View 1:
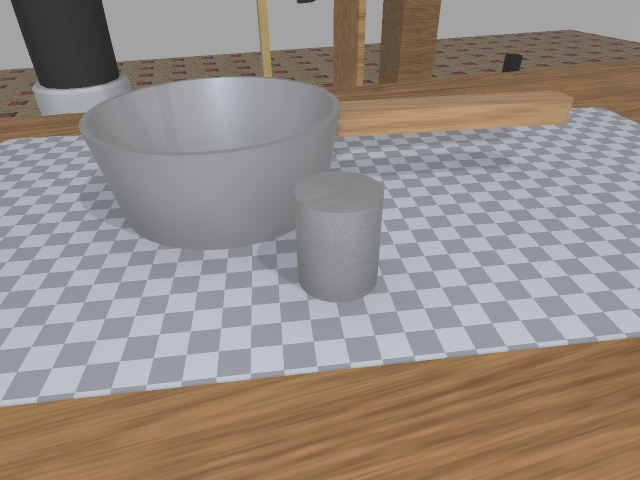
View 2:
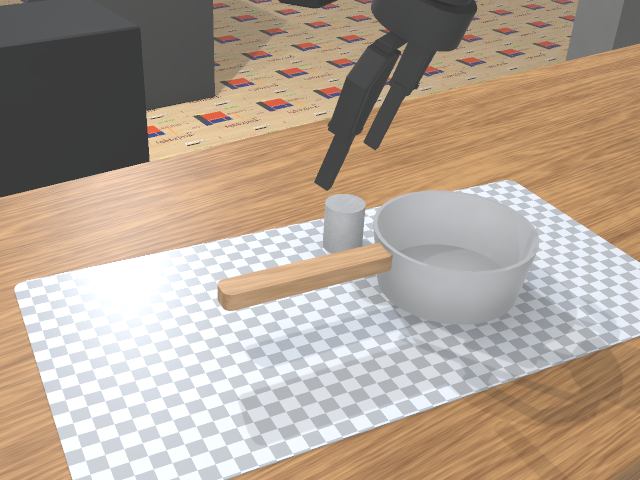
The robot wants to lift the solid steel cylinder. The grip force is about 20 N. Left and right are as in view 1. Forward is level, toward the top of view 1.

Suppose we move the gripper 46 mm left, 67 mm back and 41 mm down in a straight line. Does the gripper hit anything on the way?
No
